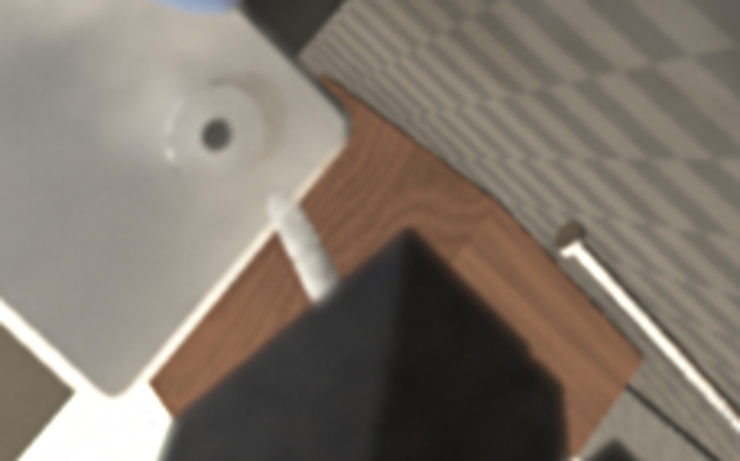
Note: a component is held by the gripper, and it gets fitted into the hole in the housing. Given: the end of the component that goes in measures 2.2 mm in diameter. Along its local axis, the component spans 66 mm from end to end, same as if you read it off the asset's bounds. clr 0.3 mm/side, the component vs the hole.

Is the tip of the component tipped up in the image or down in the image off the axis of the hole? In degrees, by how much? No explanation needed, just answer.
up, 4 degrees

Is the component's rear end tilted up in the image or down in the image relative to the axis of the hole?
down

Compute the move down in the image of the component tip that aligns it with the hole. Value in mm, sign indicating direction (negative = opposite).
-3

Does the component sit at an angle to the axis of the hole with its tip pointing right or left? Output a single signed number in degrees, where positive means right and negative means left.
5

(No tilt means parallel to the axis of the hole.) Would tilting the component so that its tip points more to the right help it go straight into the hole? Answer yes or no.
no

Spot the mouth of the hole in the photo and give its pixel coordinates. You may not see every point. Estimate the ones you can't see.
(217, 134)

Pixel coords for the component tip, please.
(275, 190)

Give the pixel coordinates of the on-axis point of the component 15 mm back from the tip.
(310, 257)

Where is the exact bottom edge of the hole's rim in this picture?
(216, 152)

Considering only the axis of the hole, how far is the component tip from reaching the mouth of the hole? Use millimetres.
8 mm

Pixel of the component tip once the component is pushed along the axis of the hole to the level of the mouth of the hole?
(251, 169)

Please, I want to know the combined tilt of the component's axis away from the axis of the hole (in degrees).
6 degrees
